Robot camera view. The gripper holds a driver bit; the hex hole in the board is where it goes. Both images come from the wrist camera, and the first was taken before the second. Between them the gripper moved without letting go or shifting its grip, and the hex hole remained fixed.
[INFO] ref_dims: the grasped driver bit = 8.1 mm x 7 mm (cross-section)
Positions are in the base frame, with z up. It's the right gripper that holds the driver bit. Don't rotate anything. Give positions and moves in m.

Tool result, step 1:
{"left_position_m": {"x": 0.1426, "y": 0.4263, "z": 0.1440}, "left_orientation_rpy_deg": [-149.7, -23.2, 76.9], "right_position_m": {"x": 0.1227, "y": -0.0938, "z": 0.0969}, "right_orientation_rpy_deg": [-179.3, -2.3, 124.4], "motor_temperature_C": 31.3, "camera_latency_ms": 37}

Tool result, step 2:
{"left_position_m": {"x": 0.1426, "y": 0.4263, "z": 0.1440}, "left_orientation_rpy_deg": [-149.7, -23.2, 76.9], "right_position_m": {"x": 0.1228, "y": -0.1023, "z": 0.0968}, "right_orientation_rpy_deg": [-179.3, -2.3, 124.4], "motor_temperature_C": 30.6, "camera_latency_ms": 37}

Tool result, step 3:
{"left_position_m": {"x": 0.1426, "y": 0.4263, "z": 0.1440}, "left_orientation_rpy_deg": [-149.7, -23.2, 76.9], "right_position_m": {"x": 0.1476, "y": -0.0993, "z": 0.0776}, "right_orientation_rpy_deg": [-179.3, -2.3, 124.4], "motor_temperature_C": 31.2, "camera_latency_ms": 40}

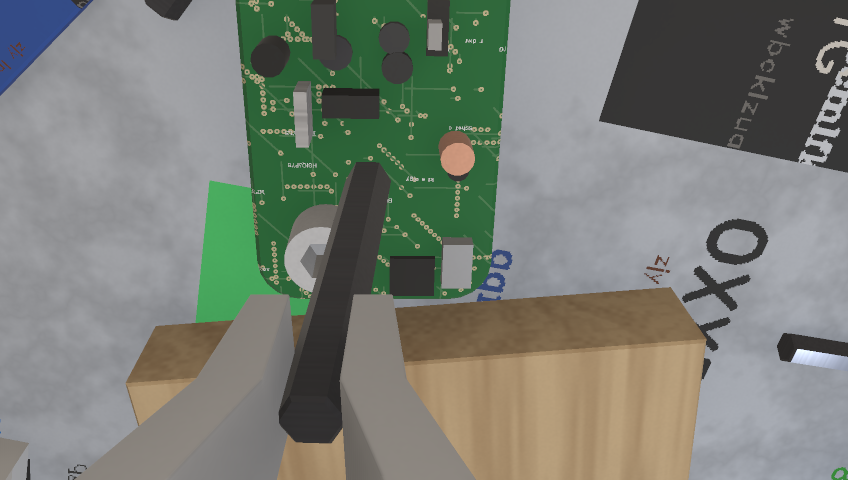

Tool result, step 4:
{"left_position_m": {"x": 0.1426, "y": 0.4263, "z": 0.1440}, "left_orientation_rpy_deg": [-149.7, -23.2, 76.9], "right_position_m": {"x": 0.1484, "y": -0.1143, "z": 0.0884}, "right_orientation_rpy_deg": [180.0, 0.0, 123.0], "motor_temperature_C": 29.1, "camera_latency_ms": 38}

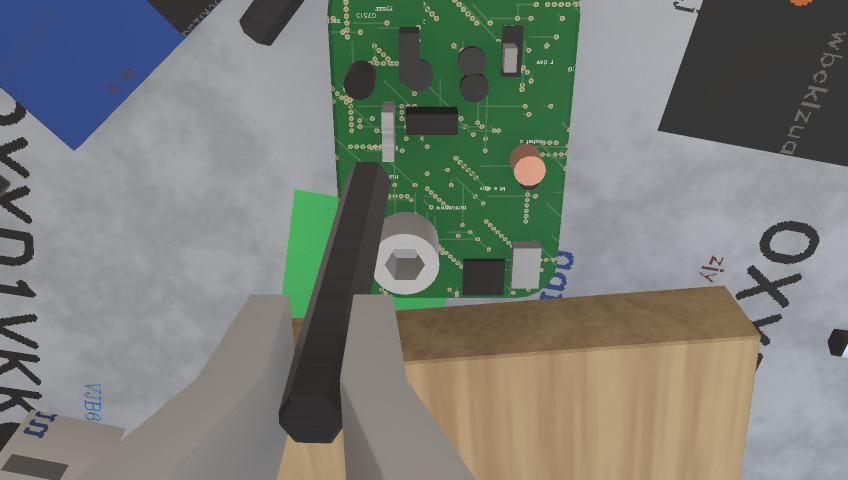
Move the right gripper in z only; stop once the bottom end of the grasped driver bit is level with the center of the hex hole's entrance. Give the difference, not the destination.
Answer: {"x": 0.0000, "y": 0.0000, "z": -0.0113}
